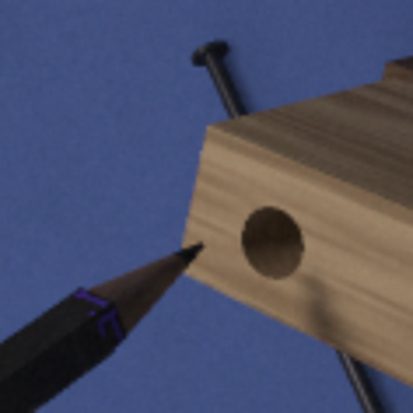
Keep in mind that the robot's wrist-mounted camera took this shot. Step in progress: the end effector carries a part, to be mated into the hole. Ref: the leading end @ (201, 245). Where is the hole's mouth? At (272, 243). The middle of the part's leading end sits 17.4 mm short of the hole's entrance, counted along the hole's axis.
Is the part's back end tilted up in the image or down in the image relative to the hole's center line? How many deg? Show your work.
Leading end at (201, 245)
30 mm back along its center line: (38, 362)
If it were straight, that would be at (8, 304)
The difference has a component of 64.6 px down in the image
At about 9.48 px/mm, that's 64.6 / 9.48 = 6.8 mm
Its back end leans asin(6.8 / 30) = 13° that way, so its leading end points up in the image
So: Down, 13°
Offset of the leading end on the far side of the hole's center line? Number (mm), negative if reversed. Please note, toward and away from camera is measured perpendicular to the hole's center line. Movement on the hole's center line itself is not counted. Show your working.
Leading end at (201, 245), hole at (272, 243)
Gap along the axis ≈ 17.4 mm
Pushed straight in, it lands at (300, 215)
Its miss has a component of 35.5 px closer to the camera
Scale that way ≈ 6.88 px/mm
Offset = 35.5 / 6.88 = 5.2 mm
So: -5.2
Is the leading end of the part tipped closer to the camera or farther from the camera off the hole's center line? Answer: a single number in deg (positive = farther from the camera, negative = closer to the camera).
2
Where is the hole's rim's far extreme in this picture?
(243, 251)
